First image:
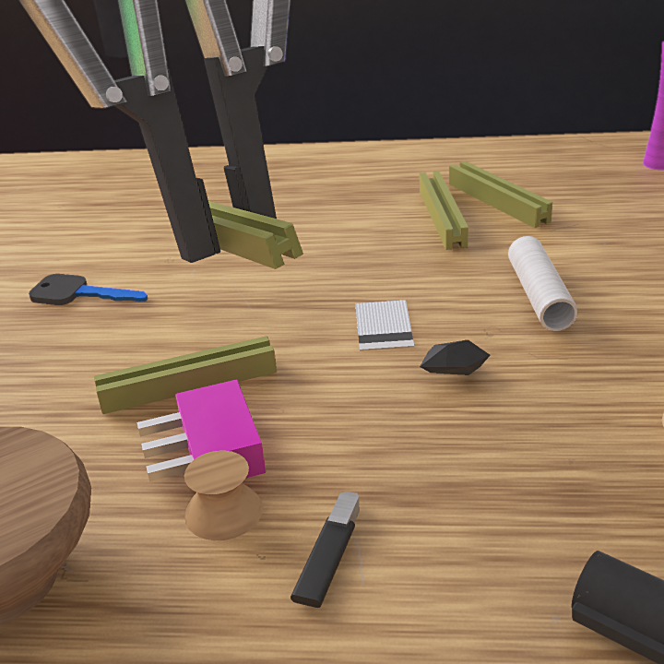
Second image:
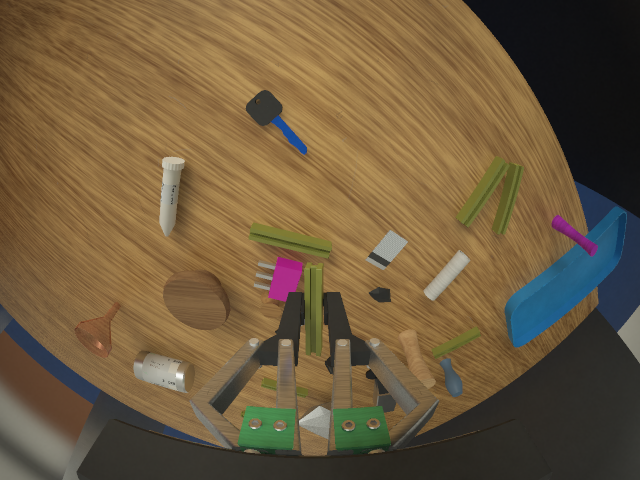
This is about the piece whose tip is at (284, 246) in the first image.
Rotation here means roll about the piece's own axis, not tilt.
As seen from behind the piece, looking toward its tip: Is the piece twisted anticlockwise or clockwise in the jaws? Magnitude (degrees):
Clockwise, 8°

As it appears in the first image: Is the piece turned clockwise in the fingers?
No

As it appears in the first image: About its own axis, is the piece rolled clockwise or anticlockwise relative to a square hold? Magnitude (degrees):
Anticlockwise, 8°
